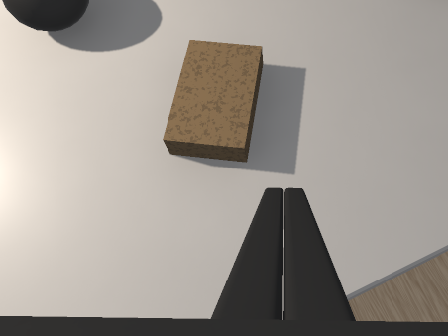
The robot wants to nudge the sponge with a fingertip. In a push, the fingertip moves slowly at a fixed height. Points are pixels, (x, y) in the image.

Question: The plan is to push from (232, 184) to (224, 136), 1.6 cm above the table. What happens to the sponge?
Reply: It slides along with almost no turn.
